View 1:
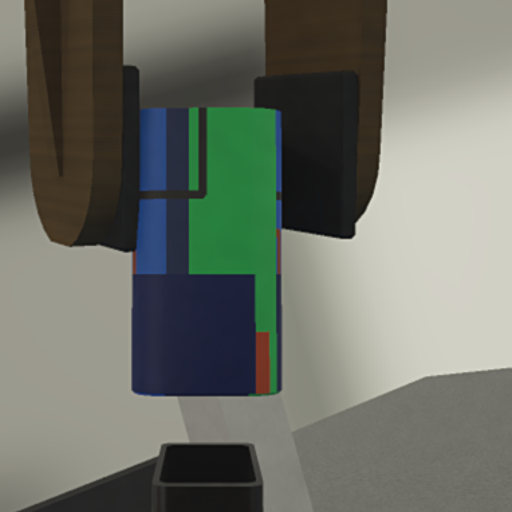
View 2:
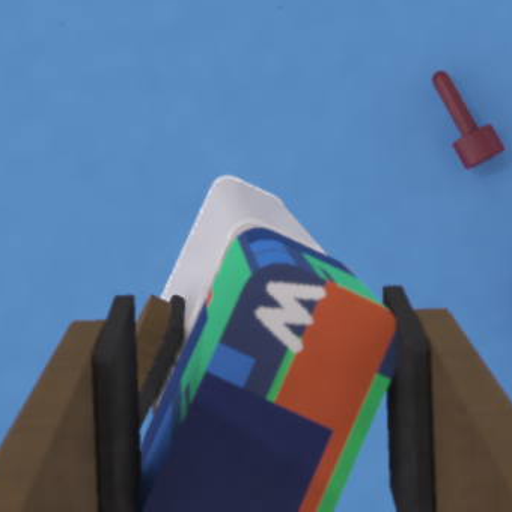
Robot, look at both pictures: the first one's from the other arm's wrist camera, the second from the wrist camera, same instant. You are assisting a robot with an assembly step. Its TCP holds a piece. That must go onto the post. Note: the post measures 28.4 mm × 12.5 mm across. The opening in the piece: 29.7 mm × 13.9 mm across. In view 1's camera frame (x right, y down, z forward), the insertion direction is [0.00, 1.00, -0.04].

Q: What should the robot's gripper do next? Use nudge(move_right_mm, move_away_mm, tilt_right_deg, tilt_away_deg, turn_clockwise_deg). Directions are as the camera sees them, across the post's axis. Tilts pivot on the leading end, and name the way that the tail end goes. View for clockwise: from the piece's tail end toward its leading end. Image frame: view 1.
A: nudge(0.1, -0.2, 0, 0, 0)

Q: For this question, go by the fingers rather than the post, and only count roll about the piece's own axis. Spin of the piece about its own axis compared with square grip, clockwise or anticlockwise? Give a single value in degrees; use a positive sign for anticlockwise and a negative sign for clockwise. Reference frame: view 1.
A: -27

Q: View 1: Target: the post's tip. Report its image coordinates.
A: [207, 462]

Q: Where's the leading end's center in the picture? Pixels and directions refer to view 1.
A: [206, 380]

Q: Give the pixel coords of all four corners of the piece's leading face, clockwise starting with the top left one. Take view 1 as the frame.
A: [146, 367], [267, 367], [284, 396], [128, 396]

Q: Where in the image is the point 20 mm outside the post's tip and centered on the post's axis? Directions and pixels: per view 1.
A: [207, 299]

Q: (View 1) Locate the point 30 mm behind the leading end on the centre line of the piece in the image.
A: [206, 138]

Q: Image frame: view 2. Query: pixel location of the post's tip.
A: [245, 352]

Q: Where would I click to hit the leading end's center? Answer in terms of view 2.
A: [250, 368]

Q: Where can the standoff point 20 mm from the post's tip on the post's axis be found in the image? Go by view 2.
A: [255, 390]

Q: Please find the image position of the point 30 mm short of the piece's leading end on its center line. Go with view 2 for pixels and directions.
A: [267, 437]

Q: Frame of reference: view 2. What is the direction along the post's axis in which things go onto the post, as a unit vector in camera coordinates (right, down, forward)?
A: [-0.04, 0.10, 0.99]

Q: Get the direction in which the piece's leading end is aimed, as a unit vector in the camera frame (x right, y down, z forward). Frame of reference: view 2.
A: [-0.04, 0.10, 0.99]

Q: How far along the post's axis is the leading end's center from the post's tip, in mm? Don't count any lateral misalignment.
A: 10.0 mm

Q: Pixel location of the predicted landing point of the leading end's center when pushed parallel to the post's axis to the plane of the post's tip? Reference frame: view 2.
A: [245, 350]

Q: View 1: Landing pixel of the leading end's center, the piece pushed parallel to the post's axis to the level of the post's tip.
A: [206, 461]
